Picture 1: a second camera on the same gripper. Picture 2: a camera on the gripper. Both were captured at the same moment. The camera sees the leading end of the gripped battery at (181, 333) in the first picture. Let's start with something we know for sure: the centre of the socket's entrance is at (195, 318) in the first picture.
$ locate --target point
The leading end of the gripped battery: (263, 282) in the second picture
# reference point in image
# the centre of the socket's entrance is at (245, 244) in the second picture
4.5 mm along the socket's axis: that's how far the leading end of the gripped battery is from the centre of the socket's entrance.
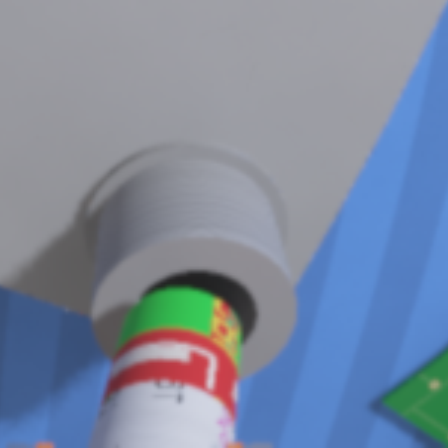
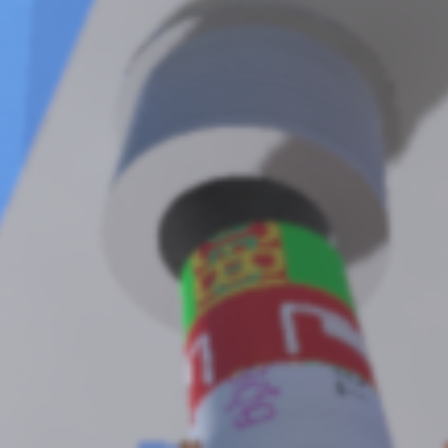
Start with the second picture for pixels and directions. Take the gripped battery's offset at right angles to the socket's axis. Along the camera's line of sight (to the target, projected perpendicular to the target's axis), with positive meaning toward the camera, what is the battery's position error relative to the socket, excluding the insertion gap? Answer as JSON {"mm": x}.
{"mm": -0.9}
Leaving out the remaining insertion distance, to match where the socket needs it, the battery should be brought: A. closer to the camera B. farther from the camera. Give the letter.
A
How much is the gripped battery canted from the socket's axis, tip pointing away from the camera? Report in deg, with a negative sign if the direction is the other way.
-1
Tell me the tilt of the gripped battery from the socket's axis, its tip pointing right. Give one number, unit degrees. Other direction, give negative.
-8
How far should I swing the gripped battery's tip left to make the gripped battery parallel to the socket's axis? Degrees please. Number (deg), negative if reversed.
-8
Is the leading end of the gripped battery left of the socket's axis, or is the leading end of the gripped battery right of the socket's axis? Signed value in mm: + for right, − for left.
1.9
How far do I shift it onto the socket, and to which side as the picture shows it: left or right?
1.9 mm to the left
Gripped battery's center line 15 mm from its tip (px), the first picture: (168, 408)
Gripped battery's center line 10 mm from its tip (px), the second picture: (276, 354)
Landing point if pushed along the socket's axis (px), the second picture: (266, 254)
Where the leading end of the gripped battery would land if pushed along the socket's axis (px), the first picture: (180, 312)
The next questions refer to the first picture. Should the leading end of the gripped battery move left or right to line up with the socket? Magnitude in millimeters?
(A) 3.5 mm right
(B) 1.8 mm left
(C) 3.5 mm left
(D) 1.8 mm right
D
